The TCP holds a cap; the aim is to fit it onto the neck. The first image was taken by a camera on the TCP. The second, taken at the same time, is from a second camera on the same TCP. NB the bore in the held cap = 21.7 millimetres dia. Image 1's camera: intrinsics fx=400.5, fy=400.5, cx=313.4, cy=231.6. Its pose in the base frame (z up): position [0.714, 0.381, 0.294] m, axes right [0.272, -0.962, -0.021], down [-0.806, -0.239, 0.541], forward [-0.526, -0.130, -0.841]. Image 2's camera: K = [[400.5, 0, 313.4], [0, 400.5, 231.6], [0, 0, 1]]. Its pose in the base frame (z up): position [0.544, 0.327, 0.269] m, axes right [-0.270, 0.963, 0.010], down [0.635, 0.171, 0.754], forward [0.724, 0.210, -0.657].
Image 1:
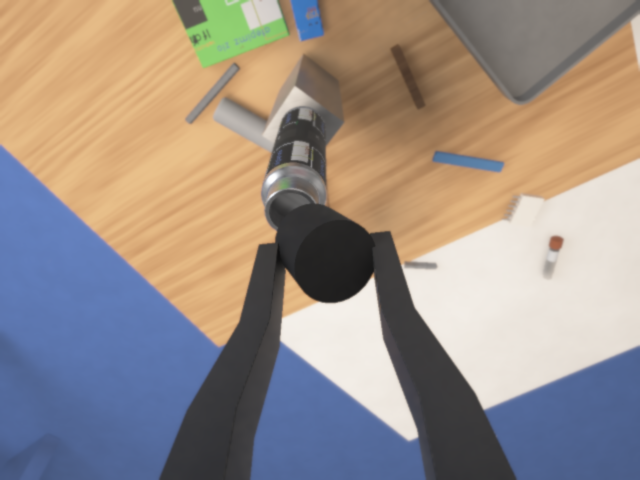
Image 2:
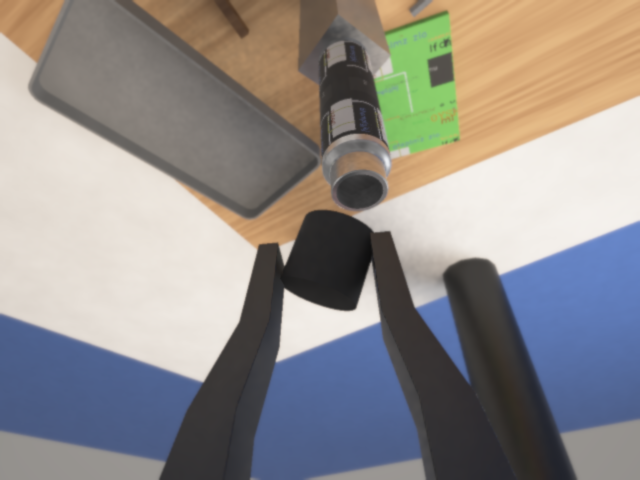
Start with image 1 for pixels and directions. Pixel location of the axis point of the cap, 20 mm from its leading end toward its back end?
(332, 258)
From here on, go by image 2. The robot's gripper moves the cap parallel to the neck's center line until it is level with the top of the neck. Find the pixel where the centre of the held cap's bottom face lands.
(337, 192)
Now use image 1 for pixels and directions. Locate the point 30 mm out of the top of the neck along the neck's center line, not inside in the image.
(285, 260)
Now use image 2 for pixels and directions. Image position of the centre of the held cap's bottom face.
(340, 229)
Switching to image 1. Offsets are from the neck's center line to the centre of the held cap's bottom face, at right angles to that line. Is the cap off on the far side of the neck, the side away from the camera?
No
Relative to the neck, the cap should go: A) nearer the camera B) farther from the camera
B
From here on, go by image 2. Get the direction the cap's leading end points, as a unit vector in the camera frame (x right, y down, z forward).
[0.33, -0.86, 0.39]
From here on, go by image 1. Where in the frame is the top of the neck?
(291, 213)
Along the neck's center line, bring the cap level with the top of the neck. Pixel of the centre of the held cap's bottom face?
(312, 213)
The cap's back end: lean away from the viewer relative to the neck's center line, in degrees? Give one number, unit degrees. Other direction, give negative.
-19
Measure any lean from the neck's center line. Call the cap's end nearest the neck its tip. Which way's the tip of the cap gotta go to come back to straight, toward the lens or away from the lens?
Toward
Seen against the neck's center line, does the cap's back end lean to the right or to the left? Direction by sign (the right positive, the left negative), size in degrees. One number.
18
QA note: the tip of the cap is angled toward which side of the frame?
Left
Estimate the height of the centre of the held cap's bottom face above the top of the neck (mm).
18.3 mm
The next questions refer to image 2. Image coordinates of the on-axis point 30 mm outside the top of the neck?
(367, 257)
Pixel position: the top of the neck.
(359, 192)
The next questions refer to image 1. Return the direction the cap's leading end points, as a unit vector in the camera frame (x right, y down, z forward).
[-0.32, -0.26, 0.91]
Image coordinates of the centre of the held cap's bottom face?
(311, 239)
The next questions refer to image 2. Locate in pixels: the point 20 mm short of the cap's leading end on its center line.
(321, 283)
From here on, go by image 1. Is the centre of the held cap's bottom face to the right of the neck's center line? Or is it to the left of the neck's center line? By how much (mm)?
Right, 8.0 mm
